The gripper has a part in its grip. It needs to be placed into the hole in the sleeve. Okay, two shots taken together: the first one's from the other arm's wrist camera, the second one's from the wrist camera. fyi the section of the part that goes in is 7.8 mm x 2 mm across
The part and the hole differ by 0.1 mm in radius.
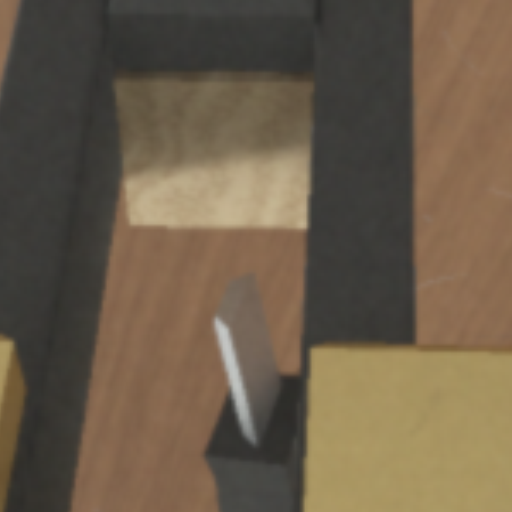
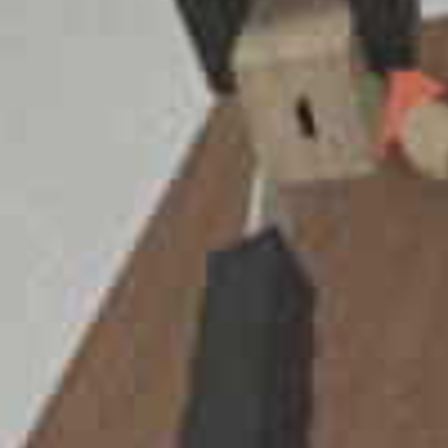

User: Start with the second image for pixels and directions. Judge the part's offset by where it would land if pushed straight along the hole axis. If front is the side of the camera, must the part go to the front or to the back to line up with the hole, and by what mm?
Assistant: To the back, 2.2 mm.

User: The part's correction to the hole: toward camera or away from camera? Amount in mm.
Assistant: Away from camera, 2.2 mm.

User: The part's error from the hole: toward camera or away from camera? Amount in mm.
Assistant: Toward camera, 2.2 mm.

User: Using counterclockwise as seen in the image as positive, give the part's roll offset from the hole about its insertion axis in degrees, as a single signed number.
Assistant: 13.4

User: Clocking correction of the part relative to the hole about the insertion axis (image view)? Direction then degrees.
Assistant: CW 13.4 deg

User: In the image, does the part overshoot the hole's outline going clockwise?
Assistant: No.

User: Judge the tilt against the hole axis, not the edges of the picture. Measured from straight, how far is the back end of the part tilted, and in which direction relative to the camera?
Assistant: 7.1°, toward the camera

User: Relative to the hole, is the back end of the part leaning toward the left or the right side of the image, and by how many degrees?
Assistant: Toward the right side, 6.0 degrees

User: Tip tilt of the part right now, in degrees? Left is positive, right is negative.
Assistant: +6.0°

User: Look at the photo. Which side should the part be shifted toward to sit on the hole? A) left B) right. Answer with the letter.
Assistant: B
